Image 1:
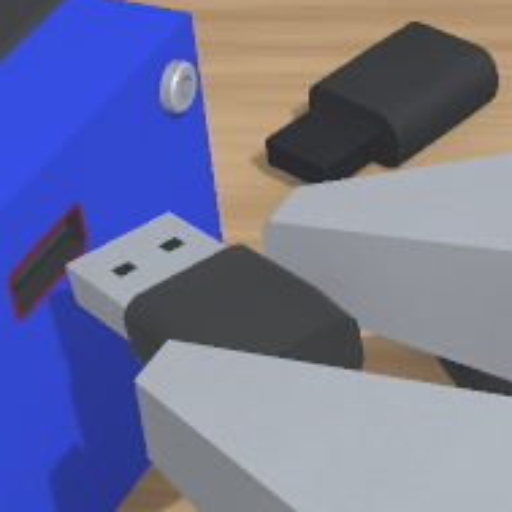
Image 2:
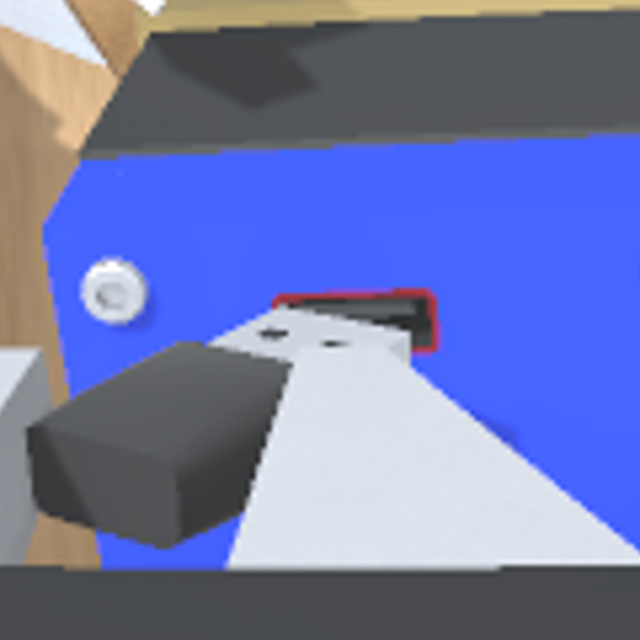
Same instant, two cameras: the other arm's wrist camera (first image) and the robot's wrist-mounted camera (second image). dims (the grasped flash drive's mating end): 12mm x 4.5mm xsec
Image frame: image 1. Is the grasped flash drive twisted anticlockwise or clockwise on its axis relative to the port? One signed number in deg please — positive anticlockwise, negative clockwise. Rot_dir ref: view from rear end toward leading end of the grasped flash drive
-1.4
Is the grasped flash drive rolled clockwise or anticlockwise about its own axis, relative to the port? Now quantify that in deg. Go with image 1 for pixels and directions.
1.4° clockwise
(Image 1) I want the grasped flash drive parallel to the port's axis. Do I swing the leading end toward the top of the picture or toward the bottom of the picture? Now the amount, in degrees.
11.9° down
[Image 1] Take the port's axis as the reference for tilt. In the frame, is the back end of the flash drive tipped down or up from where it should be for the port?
down
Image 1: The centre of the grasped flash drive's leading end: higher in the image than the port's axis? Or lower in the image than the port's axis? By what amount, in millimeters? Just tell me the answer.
2 mm higher
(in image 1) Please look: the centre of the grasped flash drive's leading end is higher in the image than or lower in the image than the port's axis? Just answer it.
Higher
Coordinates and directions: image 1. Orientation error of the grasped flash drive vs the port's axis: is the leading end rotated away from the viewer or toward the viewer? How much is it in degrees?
25.4° away
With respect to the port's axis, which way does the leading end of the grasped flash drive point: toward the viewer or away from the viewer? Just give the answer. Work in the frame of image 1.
Away
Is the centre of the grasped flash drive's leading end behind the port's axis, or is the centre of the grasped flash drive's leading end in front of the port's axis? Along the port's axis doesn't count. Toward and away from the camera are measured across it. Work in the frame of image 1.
In front
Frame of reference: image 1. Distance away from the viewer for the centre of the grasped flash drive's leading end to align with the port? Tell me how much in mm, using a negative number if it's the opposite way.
2
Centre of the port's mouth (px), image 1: [49, 261]
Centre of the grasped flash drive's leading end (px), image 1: [122, 256]
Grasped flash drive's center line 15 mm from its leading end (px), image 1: [207, 313]
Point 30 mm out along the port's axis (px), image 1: [321, 330]
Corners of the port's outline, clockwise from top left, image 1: [77, 206], [85, 244], [20, 316], [10, 278]
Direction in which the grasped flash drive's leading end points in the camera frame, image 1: [-0.54, -0.46, 0.70]
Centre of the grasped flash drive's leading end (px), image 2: [344, 345]
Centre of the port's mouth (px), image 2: [355, 324]
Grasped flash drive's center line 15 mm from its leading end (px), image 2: [229, 411]
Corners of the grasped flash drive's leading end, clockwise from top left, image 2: [278, 304], [412, 330], [413, 387], [280, 359]
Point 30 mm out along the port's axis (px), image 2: [317, 529]
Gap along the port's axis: 9 mm
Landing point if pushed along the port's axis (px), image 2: [354, 293]
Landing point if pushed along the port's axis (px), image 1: [44, 237]
